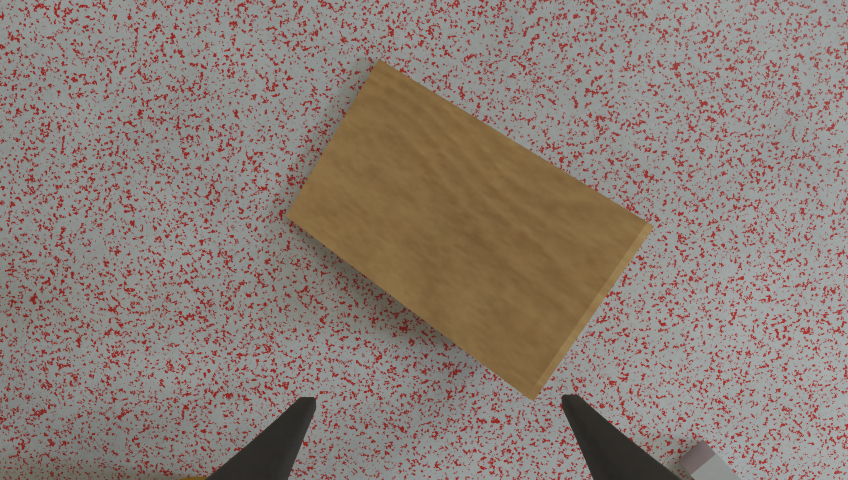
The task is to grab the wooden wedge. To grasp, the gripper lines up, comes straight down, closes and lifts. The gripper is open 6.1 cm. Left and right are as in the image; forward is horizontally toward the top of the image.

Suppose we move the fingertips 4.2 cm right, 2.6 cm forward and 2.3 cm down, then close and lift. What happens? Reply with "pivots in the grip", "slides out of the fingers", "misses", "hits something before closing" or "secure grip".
hits something before closing
